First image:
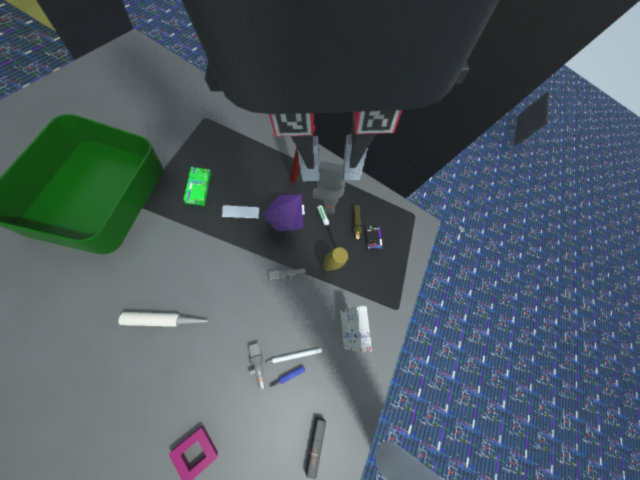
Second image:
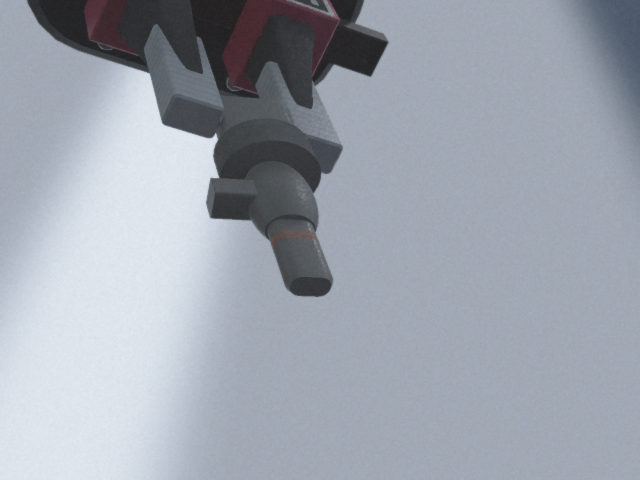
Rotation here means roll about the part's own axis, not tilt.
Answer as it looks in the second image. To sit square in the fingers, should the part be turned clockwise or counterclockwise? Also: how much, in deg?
clockwise, 14 degrees
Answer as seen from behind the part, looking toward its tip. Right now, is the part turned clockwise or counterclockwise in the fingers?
clockwise
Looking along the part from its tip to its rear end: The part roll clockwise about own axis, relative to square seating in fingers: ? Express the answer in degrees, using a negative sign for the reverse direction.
-14
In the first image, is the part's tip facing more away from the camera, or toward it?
away
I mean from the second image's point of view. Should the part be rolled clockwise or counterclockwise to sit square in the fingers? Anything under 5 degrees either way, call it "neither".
clockwise
